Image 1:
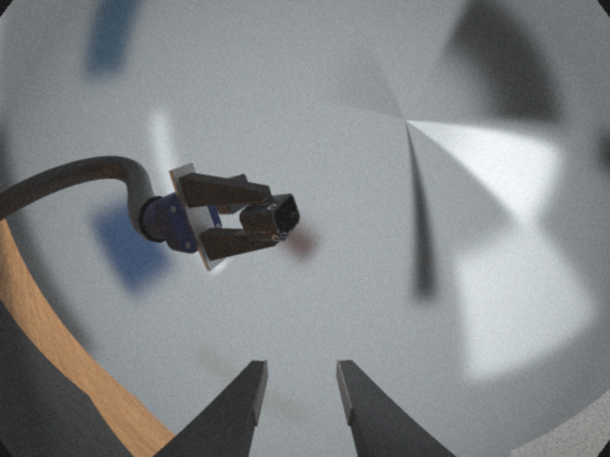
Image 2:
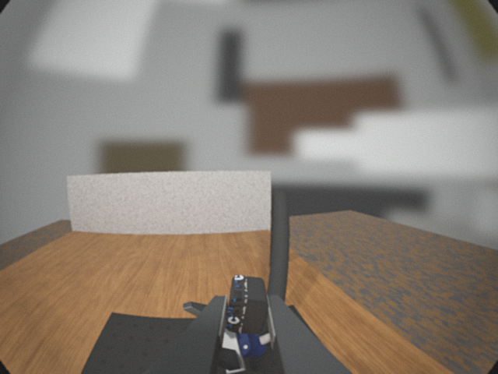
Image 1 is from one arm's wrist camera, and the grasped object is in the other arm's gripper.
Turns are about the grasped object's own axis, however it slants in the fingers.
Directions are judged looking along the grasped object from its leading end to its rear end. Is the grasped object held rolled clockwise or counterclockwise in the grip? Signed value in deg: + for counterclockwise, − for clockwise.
8
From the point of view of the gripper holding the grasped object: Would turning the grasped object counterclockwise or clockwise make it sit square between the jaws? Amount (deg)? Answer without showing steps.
counterclockwise, 8 deg
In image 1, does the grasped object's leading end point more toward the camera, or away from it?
toward
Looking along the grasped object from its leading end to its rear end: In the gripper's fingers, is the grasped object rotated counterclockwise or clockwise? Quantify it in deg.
counterclockwise, 8 deg
